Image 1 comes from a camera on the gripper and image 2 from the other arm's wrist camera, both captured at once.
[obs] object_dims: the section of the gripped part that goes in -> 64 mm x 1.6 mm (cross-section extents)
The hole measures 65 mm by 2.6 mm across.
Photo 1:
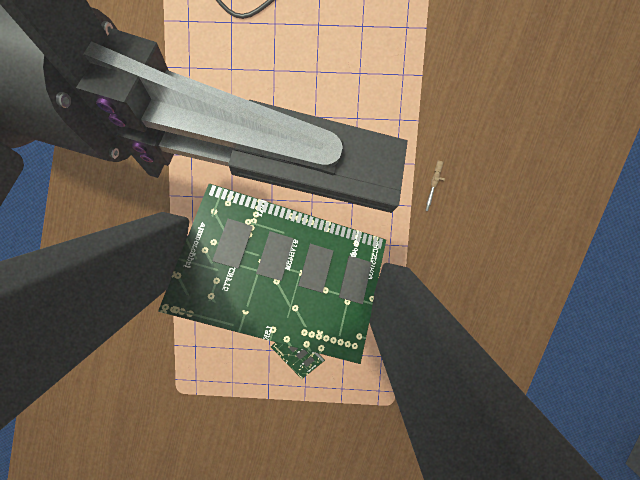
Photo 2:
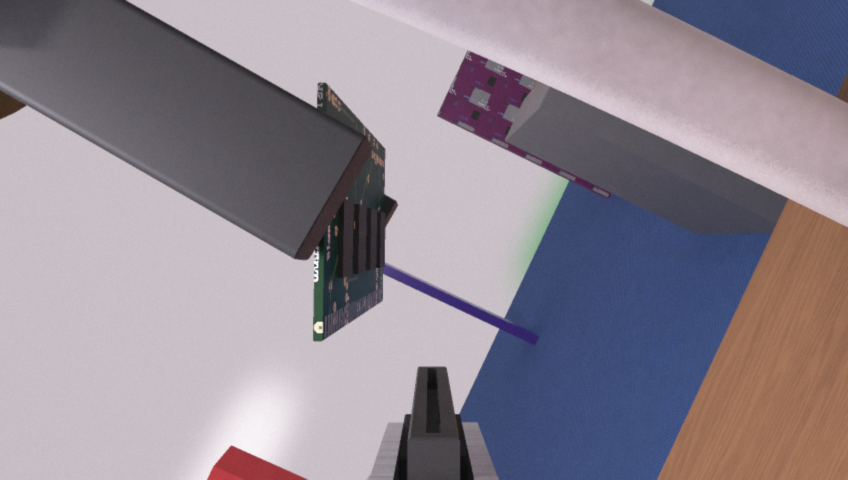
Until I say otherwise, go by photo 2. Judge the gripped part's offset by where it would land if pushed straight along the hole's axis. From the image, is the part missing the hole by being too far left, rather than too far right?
Yes
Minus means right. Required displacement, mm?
-17.1 mm
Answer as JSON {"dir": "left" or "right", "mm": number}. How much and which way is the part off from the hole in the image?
{"dir": "left", "mm": 17.1}
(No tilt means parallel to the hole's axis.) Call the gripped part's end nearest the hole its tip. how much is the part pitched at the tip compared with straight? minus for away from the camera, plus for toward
-3.4°
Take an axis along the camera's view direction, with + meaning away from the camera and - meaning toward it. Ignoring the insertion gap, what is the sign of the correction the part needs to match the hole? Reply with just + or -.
+
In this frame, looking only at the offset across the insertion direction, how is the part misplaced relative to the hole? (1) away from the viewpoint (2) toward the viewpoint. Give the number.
2
